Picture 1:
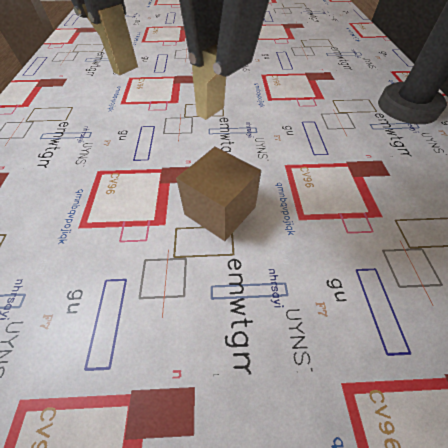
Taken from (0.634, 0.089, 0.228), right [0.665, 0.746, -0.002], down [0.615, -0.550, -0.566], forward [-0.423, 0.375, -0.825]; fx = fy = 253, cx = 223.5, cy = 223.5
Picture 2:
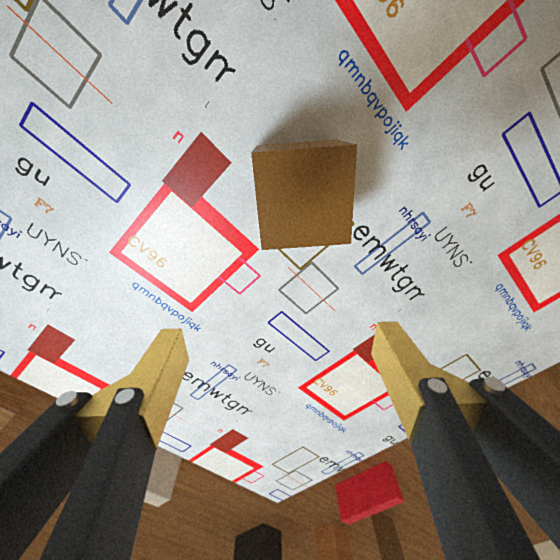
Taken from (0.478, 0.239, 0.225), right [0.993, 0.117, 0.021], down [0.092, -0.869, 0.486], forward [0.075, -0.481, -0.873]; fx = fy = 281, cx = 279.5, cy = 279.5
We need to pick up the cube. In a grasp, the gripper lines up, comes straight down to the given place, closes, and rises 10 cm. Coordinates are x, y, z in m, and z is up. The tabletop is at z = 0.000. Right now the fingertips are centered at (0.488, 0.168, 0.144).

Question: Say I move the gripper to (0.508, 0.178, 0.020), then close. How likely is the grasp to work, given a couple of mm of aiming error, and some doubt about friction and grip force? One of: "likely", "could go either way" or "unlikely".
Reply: likely

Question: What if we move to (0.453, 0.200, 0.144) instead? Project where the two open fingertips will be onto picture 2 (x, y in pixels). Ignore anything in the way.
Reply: (66, 259) and (293, 252)

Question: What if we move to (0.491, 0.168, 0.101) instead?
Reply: (214, 287) and (353, 283)

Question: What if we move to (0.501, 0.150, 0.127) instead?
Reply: (225, 350) and (377, 345)

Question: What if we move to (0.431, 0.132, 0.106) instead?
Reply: (101, 339) and (232, 334)

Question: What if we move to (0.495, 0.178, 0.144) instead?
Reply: (205, 326) and (401, 320)

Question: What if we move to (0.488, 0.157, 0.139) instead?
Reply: (190, 356) and (362, 350)

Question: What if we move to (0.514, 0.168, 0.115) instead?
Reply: (258, 306) and (407, 301)

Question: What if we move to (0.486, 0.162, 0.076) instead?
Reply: (213, 273) and (332, 270)
